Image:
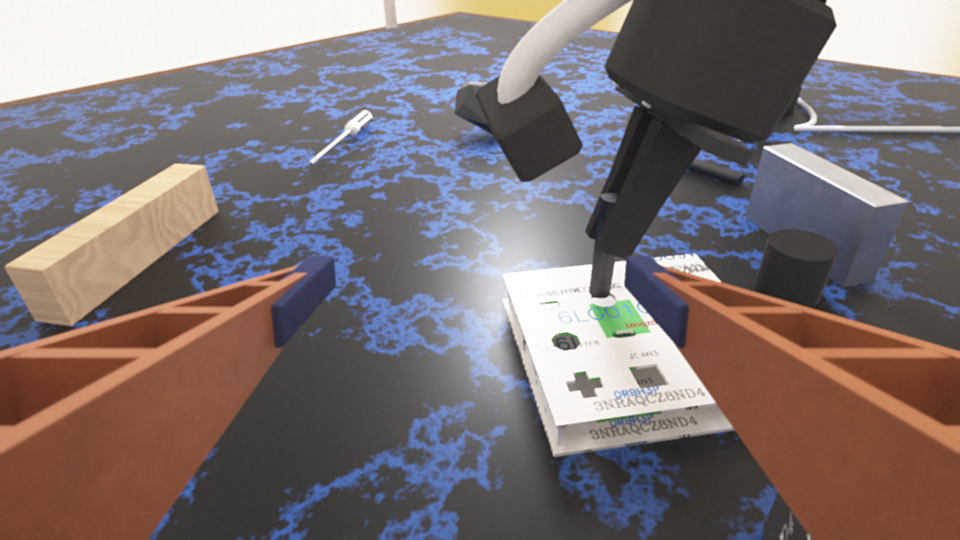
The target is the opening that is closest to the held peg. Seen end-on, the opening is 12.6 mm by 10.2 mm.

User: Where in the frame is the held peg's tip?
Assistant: (599, 291)
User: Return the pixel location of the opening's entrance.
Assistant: (603, 298)
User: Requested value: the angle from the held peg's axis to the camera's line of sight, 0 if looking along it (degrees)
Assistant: 52°
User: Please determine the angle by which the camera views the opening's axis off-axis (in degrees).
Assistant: 54°
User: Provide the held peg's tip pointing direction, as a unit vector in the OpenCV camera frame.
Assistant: [0.02, 0.81, 0.59]
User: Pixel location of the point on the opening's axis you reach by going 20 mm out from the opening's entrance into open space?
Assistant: (607, 265)
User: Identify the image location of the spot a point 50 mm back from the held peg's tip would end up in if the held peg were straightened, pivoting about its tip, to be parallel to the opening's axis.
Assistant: (609, 204)
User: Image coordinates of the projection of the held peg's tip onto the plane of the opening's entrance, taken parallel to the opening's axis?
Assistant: (599, 292)
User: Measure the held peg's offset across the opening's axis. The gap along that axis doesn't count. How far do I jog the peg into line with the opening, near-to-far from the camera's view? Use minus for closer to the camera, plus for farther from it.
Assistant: -5 mm
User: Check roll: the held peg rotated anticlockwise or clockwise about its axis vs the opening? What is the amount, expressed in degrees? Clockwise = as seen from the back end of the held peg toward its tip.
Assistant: Clockwise, 1°
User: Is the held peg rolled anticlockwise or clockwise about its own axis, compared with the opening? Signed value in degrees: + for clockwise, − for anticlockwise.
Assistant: 1
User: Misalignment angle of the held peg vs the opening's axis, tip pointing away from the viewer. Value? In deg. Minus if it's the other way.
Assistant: 3
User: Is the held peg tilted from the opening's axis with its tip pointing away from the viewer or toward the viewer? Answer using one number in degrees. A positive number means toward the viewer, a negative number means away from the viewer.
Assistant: -3
